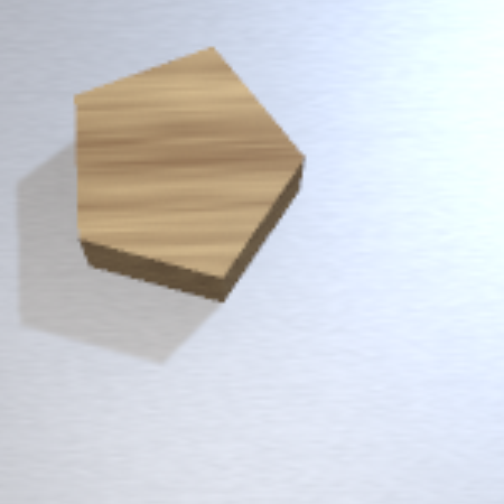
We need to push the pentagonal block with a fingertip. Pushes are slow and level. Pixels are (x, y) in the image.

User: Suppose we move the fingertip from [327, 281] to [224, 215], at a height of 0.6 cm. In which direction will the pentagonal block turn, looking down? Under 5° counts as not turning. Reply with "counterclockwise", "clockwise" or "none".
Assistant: none
